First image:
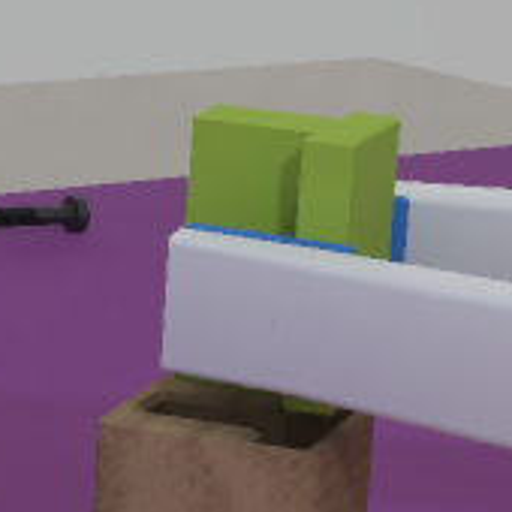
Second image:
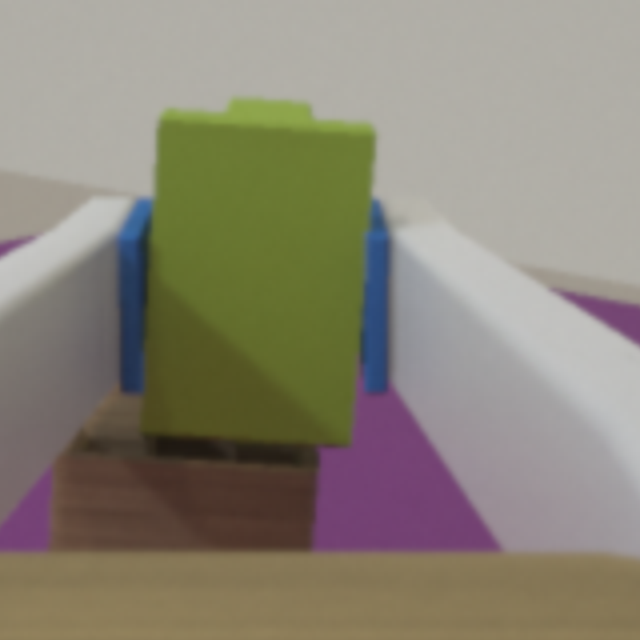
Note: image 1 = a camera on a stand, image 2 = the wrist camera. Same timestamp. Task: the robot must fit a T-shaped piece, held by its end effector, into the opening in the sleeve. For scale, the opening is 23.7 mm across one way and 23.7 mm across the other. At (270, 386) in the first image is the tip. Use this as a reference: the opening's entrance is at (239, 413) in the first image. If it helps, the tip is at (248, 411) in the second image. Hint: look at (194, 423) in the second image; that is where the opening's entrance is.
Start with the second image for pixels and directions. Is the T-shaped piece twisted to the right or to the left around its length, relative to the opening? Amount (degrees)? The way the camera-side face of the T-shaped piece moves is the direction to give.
0°
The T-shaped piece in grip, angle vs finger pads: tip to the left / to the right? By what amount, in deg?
left, 4°
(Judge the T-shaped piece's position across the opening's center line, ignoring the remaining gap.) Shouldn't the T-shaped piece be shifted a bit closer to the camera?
No
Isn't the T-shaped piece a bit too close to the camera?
Yes
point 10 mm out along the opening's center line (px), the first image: (244, 338)
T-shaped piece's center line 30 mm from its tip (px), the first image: (287, 160)
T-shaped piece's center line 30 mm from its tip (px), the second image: (266, 157)
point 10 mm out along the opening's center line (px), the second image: (199, 342)
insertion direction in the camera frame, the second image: [-0.07, 0.98, 0.19]
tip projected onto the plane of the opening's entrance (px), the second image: (246, 433)
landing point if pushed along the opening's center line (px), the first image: (268, 405)
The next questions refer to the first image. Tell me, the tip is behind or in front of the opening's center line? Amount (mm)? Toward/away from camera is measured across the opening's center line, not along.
behind, 5.5 mm
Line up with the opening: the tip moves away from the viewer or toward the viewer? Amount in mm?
toward, 5.5 mm
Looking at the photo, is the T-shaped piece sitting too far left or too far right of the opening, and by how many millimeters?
Too far right, 3.8 mm
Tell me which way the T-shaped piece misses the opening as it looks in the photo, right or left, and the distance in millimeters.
Right, 3.8 millimeters
